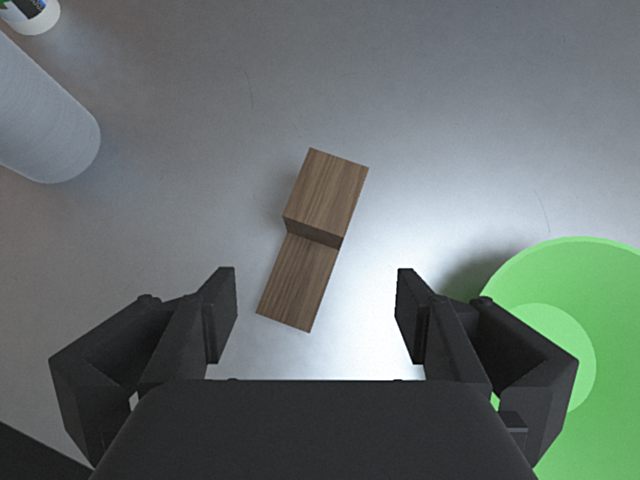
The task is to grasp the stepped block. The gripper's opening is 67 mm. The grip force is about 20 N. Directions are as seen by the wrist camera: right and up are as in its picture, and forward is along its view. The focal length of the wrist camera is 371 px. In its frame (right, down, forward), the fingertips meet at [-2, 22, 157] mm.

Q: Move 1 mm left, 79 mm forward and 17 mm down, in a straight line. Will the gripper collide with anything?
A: No

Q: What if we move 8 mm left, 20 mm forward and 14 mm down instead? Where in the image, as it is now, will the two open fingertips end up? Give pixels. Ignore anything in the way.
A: [228, 315] and [369, 316]

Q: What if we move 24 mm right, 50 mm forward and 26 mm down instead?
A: [300, 327] and [420, 327]
